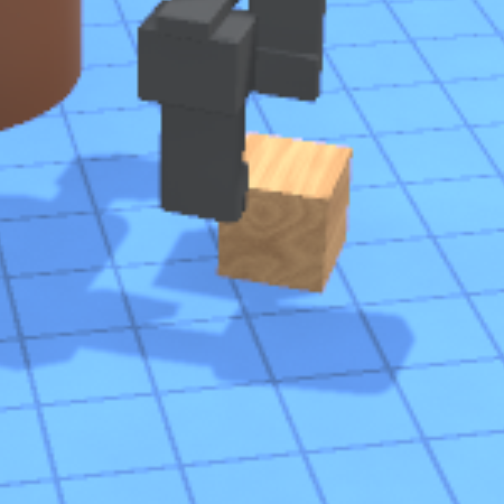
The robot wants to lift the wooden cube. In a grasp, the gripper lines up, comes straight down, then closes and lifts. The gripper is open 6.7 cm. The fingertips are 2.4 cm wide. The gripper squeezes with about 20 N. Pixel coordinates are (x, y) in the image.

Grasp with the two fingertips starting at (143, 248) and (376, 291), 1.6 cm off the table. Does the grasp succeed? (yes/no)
no
